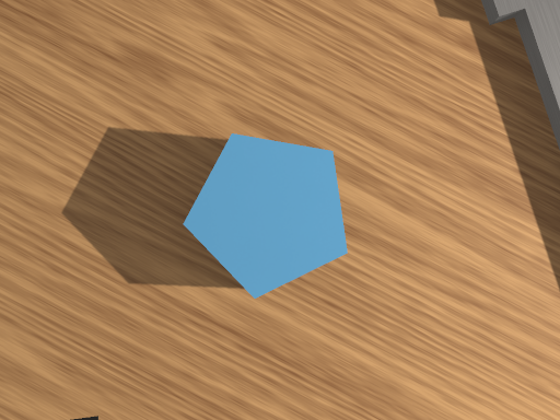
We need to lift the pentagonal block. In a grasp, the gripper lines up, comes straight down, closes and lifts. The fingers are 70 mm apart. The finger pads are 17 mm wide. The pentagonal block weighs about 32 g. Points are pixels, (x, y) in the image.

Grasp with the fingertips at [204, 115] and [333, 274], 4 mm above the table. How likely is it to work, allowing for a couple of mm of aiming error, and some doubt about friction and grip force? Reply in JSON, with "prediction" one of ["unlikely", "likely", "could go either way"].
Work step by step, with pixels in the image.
Way in: clear.
The fingers overlap it by 16 mm from their tips.
Width at the pads: 51 mm
Once gripped, the pads press on it about 5° from head-on.
Weight: about 32 g
Center of mass: [271, 211], 3 mm horizontally from the middle of where it's gripped
The pads can hold that.
Answer: {"prediction": "likely"}
